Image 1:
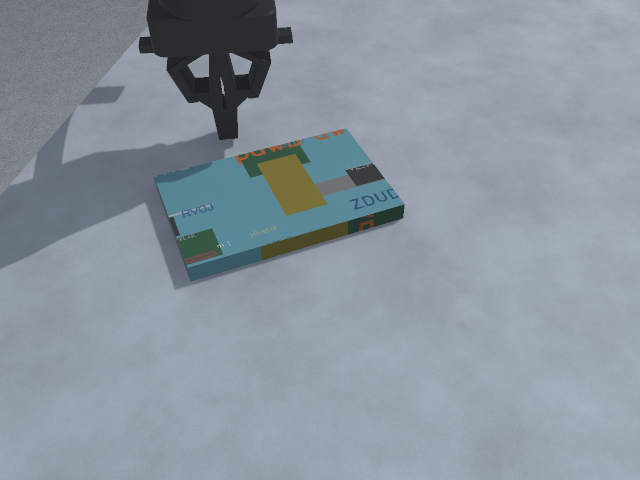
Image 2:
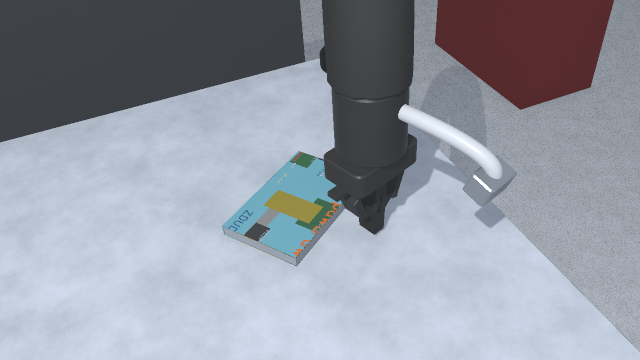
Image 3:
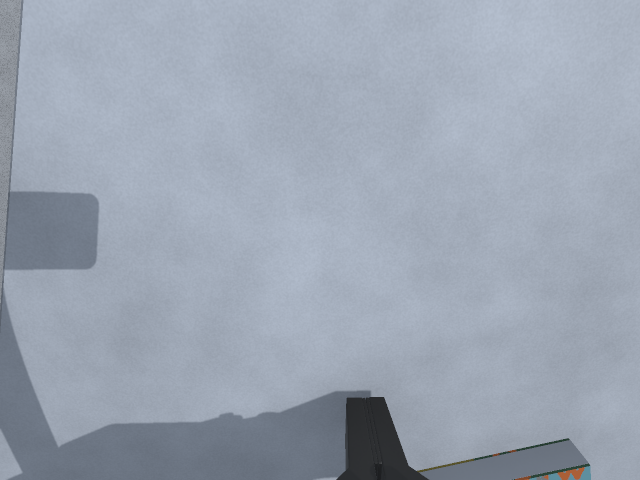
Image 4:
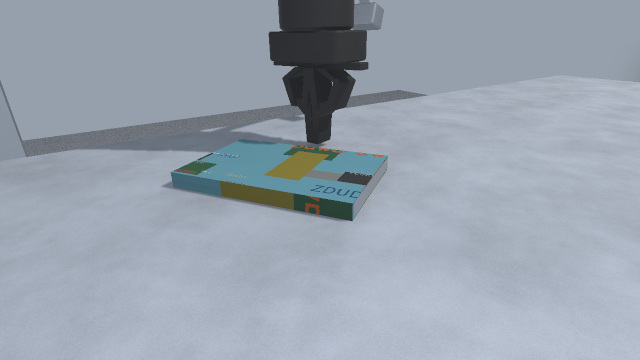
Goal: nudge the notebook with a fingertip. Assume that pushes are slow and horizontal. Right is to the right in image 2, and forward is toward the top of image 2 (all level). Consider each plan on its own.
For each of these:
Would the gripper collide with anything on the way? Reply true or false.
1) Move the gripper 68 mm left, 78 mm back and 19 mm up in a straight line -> false
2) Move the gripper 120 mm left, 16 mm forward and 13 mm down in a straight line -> true
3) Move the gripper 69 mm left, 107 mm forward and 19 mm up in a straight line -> true
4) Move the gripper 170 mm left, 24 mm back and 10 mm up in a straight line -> true
